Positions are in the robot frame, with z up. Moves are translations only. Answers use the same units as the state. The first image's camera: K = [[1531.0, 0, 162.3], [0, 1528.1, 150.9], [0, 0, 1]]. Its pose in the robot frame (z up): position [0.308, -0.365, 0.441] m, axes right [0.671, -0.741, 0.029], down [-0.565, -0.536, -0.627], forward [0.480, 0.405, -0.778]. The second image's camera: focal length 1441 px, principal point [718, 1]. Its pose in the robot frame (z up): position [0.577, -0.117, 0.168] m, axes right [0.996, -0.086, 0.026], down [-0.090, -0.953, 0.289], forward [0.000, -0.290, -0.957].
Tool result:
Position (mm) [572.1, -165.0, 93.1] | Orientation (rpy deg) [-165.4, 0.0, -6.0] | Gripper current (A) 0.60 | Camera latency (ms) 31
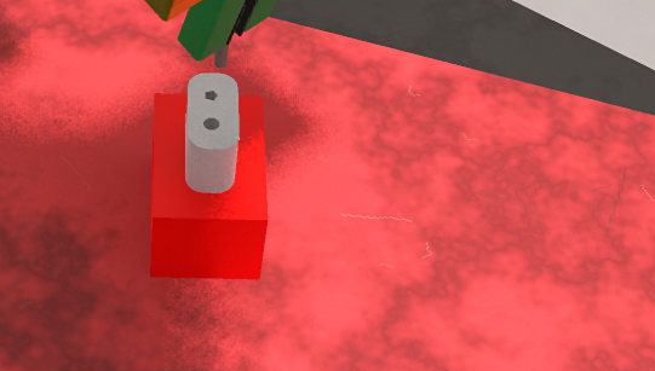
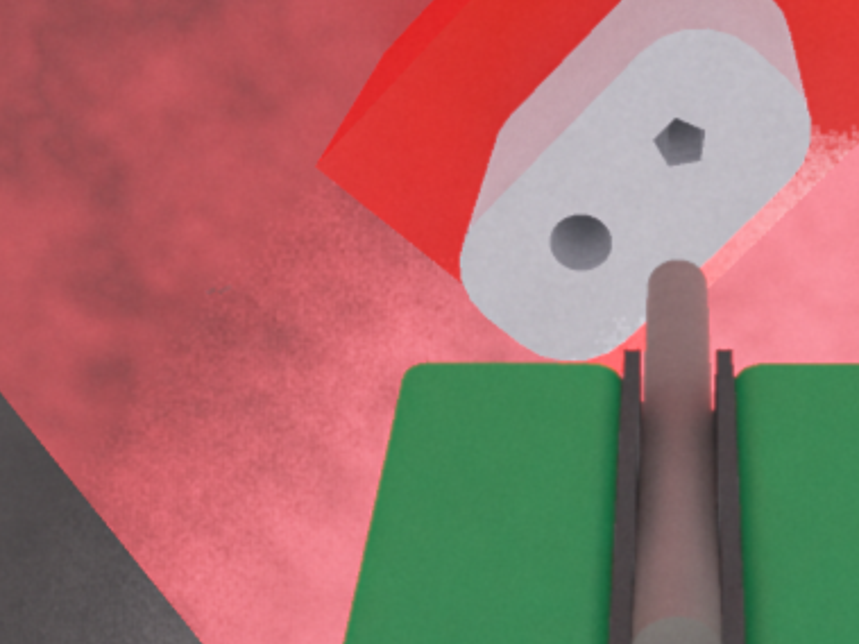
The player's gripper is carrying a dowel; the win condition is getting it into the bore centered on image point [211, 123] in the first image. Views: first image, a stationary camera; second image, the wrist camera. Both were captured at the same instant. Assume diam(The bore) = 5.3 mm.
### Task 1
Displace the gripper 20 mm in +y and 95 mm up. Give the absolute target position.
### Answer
[572.1, -145.0, 188.1]
